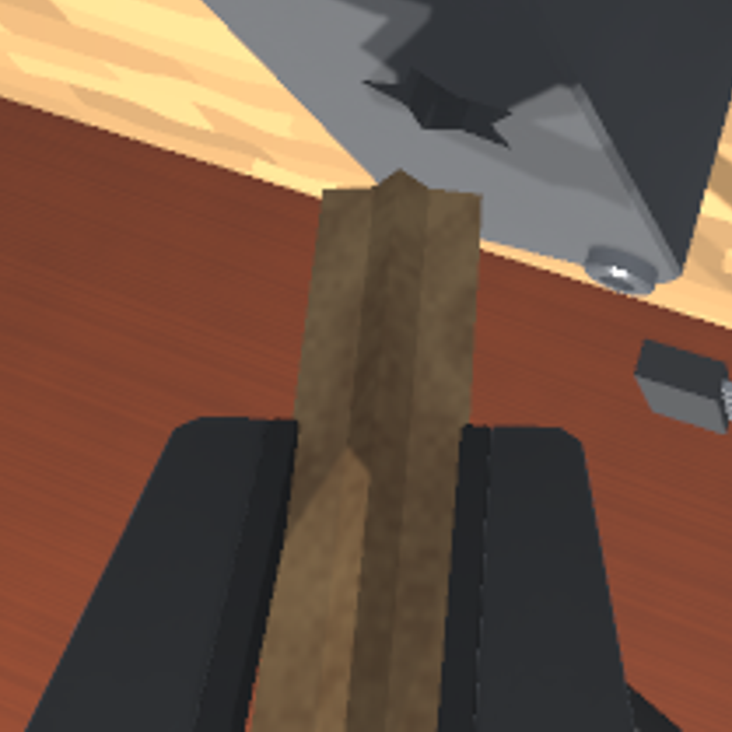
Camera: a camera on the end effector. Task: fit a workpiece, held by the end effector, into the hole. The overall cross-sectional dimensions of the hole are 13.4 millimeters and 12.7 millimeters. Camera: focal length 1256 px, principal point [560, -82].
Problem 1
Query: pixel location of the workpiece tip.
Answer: [404, 201]
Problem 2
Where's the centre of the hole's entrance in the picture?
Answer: [443, 108]
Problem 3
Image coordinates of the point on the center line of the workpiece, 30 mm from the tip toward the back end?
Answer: [359, 682]
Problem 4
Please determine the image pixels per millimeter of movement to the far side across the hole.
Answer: 4.1
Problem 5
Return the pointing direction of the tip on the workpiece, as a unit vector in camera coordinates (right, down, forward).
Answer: [0.02, -0.82, 0.57]
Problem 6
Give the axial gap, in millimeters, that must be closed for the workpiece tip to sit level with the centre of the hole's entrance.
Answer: 8.0 mm
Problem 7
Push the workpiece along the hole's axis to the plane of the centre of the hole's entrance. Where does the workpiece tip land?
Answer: [443, 103]
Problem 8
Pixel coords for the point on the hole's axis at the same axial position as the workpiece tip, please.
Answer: [404, 205]
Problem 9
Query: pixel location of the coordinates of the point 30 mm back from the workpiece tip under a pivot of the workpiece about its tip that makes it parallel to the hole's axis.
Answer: [222, 654]
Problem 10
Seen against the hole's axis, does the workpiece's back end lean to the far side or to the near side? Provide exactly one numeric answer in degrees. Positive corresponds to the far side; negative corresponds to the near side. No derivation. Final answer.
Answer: -9
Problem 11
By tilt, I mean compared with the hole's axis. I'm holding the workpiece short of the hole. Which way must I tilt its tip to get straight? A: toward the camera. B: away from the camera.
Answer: A
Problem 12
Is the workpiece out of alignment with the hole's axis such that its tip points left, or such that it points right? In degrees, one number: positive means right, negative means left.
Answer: -16
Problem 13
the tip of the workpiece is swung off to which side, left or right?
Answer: left
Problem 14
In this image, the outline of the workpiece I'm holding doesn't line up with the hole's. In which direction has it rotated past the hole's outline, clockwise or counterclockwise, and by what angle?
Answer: Clockwise, 17°.
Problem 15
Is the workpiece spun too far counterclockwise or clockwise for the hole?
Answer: Clockwise
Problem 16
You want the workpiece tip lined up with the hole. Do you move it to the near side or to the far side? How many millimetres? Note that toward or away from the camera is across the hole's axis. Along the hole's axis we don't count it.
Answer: far side, 1.1 mm
